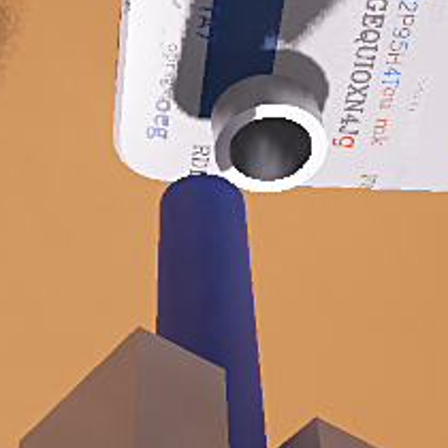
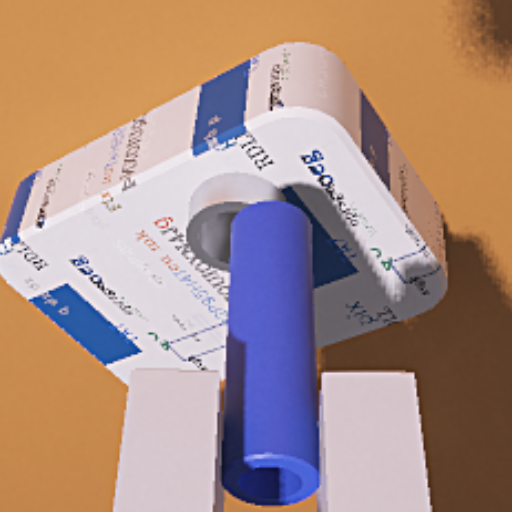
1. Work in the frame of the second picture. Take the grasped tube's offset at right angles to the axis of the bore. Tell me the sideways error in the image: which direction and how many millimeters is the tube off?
Right, 5.7 mm

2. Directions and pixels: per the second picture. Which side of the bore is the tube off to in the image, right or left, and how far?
Right, 5.7 mm

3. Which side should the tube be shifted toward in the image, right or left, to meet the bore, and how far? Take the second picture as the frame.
Left, 5.7 mm

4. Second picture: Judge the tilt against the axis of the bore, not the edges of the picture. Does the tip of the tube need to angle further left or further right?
Further right

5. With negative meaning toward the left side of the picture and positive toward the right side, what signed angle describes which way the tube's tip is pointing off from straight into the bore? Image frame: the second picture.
-3°

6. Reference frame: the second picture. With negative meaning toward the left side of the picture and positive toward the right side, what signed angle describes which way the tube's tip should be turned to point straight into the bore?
+3°

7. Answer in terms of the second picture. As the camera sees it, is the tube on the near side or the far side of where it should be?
the near side

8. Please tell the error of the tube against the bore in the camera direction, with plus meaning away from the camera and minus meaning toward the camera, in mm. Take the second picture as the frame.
-10.2 mm
